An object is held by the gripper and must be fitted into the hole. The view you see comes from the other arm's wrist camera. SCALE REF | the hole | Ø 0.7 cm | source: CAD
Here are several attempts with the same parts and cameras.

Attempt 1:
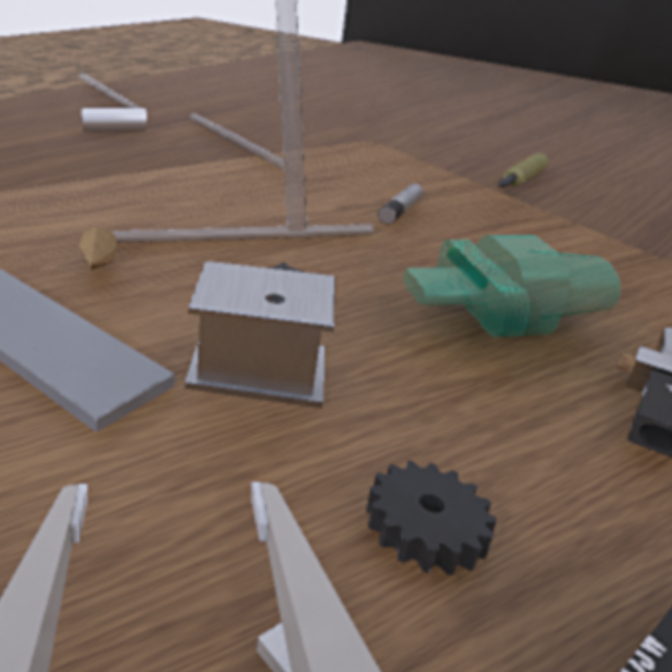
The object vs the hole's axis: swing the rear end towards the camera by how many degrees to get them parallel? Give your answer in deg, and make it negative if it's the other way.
3.7
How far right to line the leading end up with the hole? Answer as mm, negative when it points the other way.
-4.5
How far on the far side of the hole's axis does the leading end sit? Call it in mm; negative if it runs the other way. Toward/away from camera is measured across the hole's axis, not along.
-8.1
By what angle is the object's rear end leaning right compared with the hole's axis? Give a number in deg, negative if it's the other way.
-8.7
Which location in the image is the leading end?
(297, 228)
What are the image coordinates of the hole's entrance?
(275, 298)

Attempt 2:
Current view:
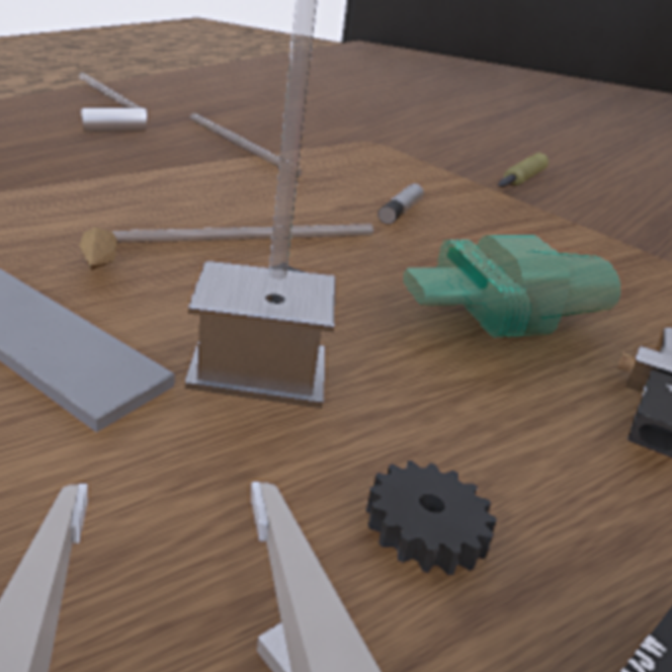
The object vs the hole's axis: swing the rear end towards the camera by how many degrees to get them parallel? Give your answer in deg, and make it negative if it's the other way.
0.0
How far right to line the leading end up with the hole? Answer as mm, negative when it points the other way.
0.0
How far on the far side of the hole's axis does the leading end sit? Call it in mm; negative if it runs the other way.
0.0
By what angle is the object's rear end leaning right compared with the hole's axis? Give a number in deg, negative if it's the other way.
0.0
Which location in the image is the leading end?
(277, 275)
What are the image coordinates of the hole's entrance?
(275, 298)

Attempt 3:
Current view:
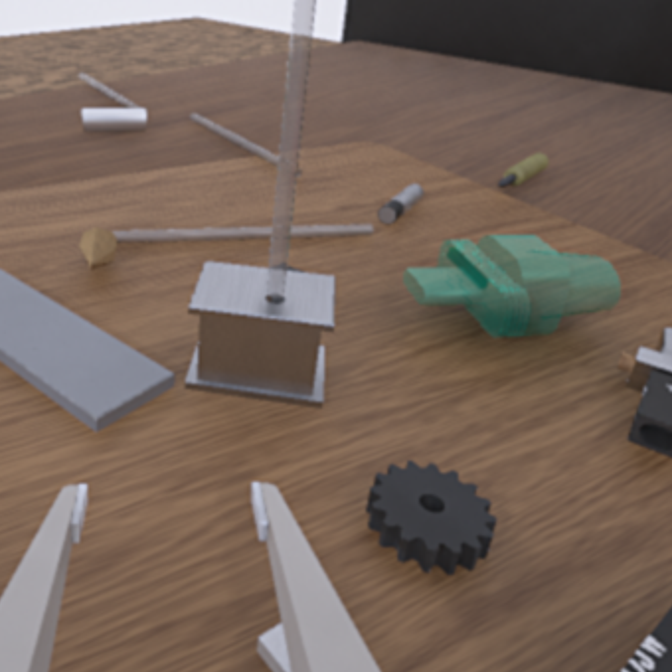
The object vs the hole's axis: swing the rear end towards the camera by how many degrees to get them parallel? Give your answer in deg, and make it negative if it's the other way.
0.0
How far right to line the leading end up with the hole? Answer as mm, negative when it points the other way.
0.2
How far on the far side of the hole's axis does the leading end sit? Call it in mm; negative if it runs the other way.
-0.1
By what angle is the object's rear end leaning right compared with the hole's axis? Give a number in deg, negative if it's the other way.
0.0
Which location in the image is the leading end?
(275, 293)
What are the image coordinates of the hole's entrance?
(275, 298)

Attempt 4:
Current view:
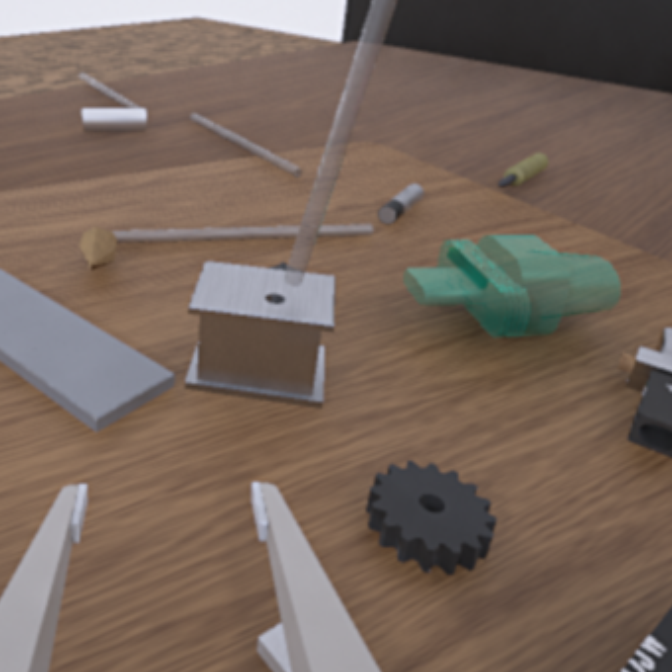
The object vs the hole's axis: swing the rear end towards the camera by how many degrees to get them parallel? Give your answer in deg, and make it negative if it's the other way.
-0.8
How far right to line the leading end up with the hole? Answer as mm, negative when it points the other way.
-5.0
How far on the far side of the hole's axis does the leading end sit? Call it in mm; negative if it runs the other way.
-0.7
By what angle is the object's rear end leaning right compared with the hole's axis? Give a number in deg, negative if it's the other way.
10.2
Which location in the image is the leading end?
(292, 281)
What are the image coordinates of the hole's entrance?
(275, 298)

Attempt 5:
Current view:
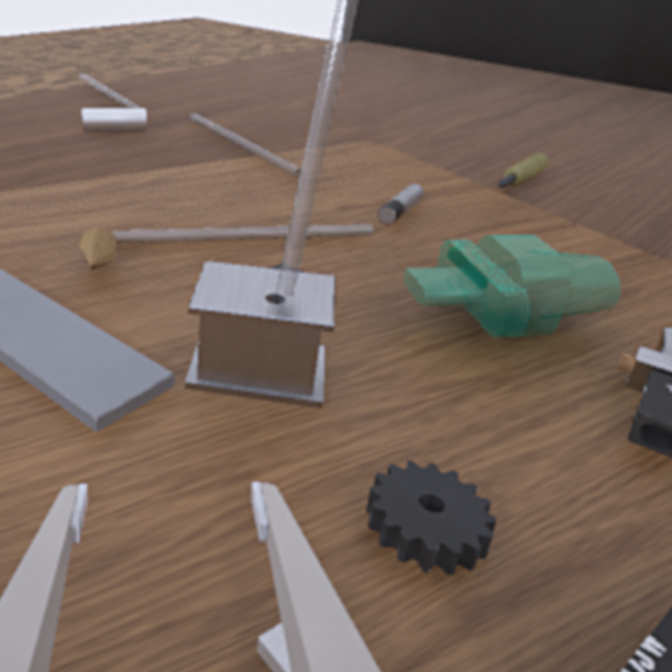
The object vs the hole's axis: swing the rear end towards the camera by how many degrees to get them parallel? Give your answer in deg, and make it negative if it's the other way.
15.9
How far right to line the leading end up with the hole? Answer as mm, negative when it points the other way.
-2.8
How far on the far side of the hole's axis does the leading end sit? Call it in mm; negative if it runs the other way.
-1.9
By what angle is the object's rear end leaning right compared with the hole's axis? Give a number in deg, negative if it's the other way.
5.8
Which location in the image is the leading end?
(284, 293)
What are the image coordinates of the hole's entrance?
(275, 298)

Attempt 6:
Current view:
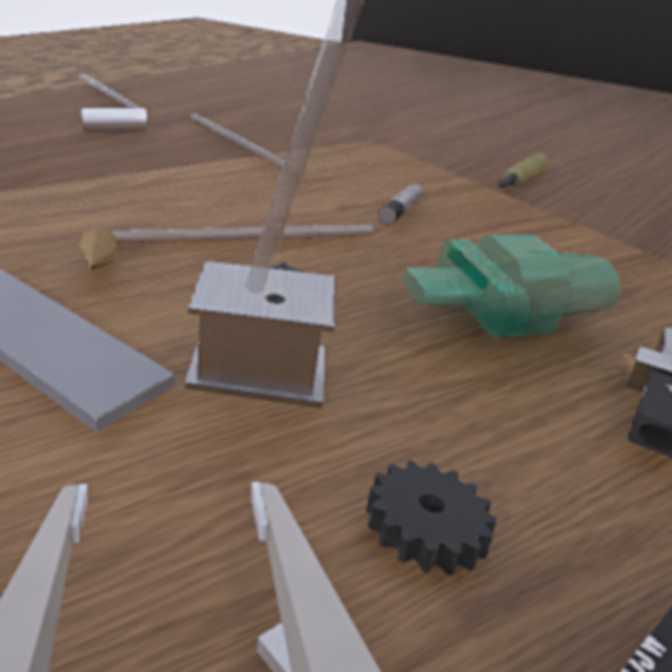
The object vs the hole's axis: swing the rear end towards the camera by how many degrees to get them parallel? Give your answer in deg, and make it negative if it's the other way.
-13.4
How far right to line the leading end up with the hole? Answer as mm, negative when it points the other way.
7.1
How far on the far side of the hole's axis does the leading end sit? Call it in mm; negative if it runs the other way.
-4.8
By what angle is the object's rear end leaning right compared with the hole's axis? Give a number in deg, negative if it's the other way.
10.2
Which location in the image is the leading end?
(254, 287)
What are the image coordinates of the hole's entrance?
(275, 298)

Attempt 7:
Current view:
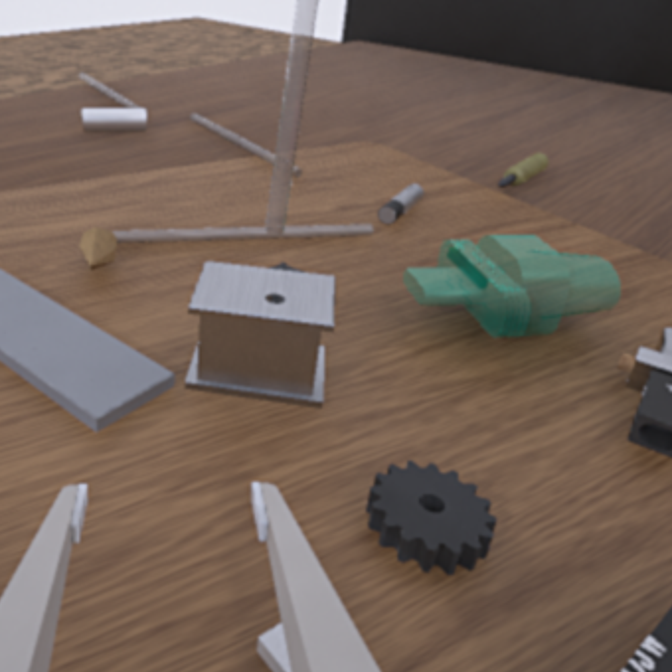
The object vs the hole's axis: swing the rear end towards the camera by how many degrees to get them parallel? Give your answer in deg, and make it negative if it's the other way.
-0.3
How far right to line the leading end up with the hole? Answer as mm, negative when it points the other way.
2.5
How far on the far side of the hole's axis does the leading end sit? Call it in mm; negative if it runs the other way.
-1.5
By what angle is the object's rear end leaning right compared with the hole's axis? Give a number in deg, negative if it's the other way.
2.4
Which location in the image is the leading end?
(274, 230)
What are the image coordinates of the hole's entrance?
(275, 298)

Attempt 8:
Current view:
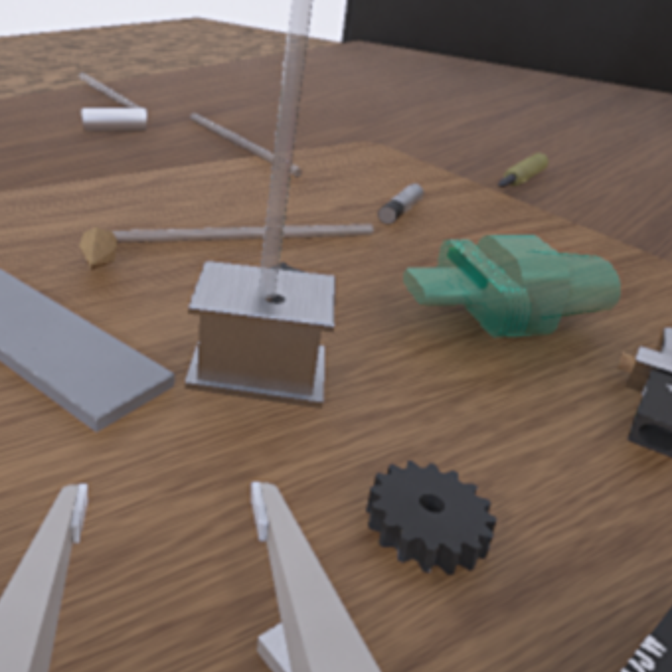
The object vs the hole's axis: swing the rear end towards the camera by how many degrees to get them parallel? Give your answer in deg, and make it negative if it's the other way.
2.7
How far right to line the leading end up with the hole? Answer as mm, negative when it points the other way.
3.0
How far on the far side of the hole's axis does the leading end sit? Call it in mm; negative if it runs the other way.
1.3
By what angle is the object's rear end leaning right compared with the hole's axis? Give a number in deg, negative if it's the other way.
1.2
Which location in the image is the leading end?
(266, 294)
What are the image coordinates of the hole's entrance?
(275, 298)
